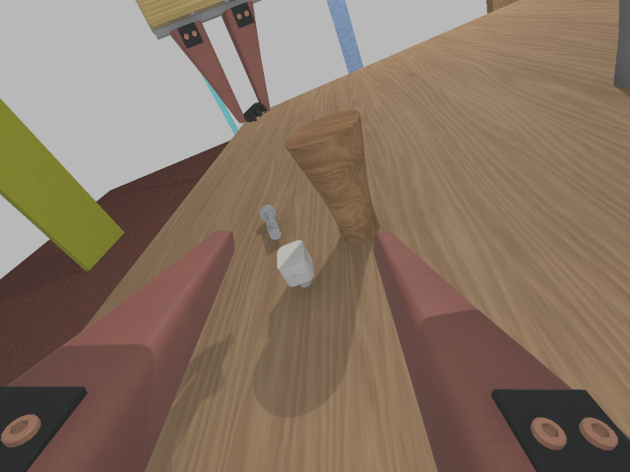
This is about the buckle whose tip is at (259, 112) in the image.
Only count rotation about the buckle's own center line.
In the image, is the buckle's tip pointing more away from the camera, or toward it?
Toward
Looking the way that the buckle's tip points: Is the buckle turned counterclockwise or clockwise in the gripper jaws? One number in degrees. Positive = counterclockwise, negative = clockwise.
-18.6
